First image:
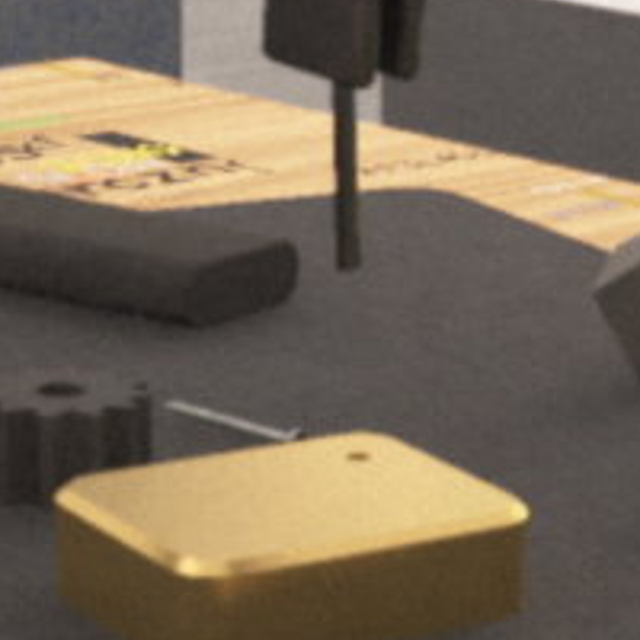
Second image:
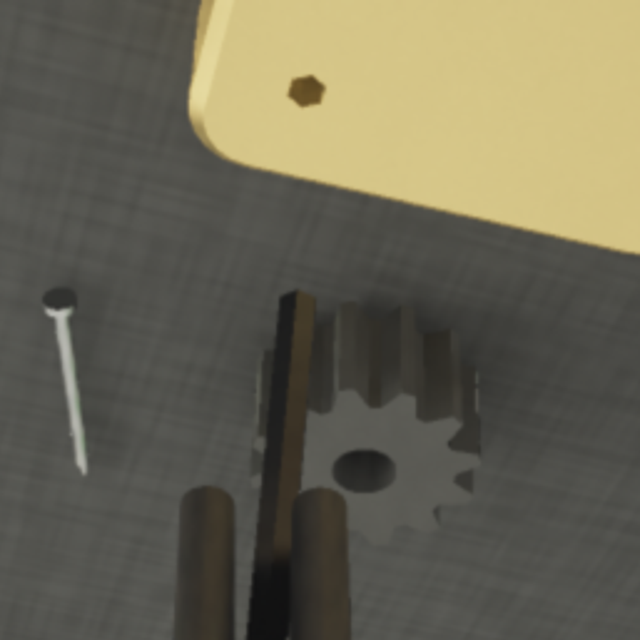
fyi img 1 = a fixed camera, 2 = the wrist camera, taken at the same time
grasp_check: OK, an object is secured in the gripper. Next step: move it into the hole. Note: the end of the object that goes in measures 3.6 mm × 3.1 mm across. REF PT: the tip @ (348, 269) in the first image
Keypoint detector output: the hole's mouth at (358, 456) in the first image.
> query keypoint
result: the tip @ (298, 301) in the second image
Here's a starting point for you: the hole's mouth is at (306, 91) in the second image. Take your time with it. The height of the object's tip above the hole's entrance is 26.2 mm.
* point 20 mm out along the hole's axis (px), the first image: (361, 317)
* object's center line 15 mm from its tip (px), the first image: (345, 159)
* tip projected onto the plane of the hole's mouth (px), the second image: (306, 114)
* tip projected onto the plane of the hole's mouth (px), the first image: (344, 452)

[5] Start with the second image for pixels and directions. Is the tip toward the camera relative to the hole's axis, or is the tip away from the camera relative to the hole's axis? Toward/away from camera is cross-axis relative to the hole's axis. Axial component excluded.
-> away

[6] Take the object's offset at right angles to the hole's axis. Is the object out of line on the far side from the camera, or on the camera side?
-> On the far side from the camera, 3 mm.

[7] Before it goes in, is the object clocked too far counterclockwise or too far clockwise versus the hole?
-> counterclockwise

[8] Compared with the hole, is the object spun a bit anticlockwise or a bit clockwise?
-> anticlockwise

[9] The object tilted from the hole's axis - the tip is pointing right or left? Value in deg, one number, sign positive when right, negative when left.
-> 2

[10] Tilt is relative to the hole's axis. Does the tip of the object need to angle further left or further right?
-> Further left

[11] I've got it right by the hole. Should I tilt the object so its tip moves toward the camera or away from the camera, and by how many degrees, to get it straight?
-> Tip away from the camera, 6°

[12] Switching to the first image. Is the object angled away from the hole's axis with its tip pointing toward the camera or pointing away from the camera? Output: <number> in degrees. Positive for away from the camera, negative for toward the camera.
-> -6

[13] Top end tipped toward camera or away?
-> away
